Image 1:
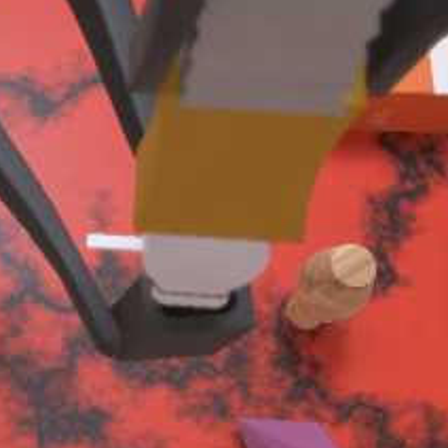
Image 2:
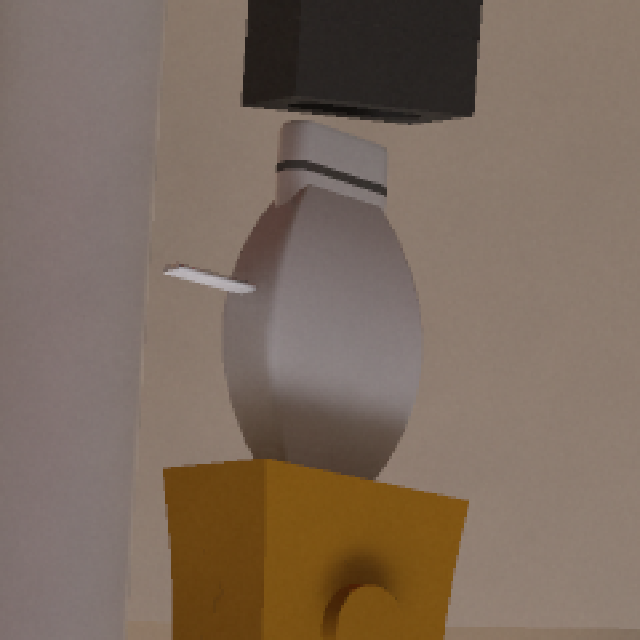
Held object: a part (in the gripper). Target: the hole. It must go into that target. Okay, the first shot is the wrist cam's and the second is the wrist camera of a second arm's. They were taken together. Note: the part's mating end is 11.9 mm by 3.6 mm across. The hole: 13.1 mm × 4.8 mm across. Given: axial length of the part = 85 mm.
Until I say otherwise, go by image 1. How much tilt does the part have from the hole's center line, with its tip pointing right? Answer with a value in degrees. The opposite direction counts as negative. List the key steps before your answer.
Tip at (189, 296)
50 mm back along its center line: (241, 119)
If it were straight, that would be at (302, 197)
The difference has a component of 52.1 px left
At about 8.0 px/mm, that's 52.1 / 8.0 = 6.5 mm
Its rear end leans asin(6.5 / 50) = 7° that way, so its tip points right
=> +7
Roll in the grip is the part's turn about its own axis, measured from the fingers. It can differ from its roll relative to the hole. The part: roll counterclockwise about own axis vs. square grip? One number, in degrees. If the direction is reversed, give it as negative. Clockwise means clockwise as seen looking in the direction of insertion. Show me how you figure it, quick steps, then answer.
Across its tip, its midline runs from (154, 293) to (224, 298)
Square in the fingers, that would run from (154, 296) to (224, 296)
So it's rolled about 5° clockwise
=> -5
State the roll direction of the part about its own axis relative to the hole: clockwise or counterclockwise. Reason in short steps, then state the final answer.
Across its tip, its midline runs from (154, 293) to (224, 298)
Matched to the hole, that would run from (154, 300) to (224, 292)
So it's rolled about 11° clockwise
=> clockwise
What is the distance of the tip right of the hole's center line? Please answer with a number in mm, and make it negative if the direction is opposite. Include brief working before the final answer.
Tip at (189, 296), hole at (198, 301)
Gap along the axis ≈ 2.7 mm
Pushed straight in, it lands at (184, 300)
Its miss has a component of 13.3 px left
Scale that way ≈ 6.04 px/mm
Offset = 13.3 / 6.04 = 2.2 mm
=> -2.2
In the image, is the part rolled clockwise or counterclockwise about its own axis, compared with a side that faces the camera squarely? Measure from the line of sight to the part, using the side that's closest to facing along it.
counterclockwise
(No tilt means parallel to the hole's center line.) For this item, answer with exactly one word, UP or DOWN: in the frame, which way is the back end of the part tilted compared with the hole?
UP
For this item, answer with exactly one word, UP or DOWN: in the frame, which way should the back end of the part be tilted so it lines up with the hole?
DOWN
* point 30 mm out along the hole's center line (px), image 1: (258, 250)
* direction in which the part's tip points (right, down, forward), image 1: [0.05, 0.39, 0.92]
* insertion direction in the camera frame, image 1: [-0.08, 0.19, 0.98]
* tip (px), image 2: (334, 137)
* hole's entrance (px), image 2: (355, 111)
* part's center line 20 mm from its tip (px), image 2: (322, 353)
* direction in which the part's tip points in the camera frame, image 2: [0.11, -0.97, 0.22]
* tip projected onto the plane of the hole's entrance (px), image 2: (336, 108)
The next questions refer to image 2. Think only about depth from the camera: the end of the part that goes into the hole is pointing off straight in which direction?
Away from the camera
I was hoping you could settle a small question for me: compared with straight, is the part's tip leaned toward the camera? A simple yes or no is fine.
No
